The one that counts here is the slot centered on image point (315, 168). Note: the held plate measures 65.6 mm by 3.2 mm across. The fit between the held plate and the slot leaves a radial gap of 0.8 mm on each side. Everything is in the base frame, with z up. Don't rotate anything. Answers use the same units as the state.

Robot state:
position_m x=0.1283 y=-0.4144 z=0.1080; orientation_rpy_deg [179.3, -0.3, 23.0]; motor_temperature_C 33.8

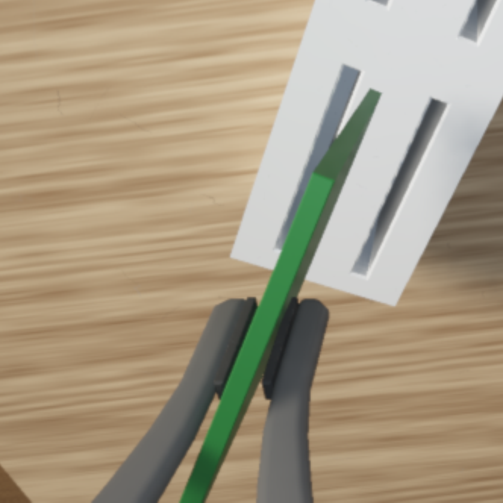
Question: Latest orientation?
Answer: [179.3, -0.3, 23.0]
